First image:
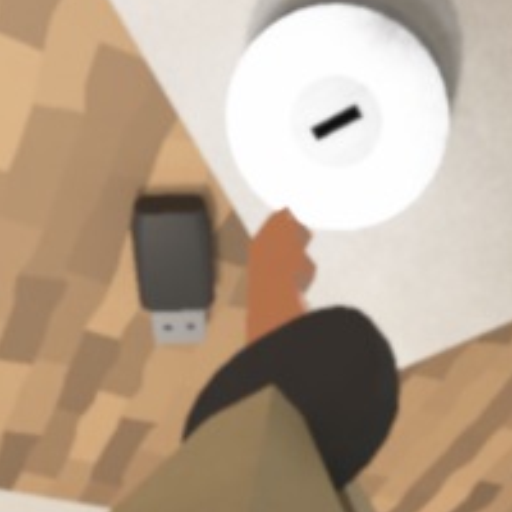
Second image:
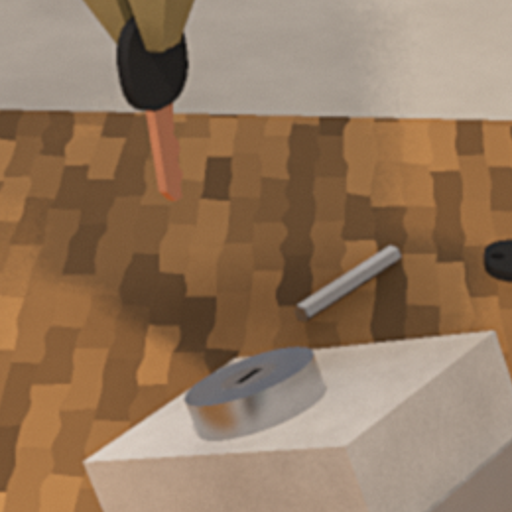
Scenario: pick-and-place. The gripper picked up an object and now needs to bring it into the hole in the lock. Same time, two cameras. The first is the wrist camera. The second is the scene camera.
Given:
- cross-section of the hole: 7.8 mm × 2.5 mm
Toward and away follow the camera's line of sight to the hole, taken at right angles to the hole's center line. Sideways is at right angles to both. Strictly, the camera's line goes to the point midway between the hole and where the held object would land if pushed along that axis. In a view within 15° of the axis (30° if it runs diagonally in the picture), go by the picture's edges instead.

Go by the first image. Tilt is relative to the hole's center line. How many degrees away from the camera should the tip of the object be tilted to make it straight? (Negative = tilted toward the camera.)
9°
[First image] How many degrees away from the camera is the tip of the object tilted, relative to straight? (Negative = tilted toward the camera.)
-9°
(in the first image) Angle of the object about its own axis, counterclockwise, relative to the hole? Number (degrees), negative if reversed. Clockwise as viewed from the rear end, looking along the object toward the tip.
+4
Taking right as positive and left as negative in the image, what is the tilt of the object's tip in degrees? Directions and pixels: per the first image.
-12°
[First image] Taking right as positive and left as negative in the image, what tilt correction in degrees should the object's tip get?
12°
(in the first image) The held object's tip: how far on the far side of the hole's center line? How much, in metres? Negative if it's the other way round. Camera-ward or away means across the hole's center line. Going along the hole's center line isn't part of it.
-0.001
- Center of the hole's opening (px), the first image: (336, 122)
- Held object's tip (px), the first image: (284, 215)
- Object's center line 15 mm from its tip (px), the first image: (284, 300)
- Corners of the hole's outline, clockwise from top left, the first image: (308, 127), (356, 101), (364, 117), (316, 143)
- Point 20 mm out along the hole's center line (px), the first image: (319, 165)
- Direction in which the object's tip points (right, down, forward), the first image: [0.00, -0.69, 0.72]
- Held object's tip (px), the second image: (175, 198)
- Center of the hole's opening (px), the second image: (248, 376)
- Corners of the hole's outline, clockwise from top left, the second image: (234, 383), (255, 369), (263, 368), (242, 383)
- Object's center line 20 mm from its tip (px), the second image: (161, 110)
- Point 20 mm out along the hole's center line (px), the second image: (218, 294)
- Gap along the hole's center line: 0.043 m
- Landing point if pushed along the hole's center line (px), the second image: (242, 376)
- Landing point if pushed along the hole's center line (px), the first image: (328, 110)
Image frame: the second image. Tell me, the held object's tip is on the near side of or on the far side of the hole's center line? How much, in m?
0.001 m to the far side
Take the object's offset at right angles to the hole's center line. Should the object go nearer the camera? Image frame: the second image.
Yes
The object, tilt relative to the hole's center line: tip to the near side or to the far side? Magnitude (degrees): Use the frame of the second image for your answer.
10° to the far side
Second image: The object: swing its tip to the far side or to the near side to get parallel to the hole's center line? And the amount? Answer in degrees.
10° to the near side
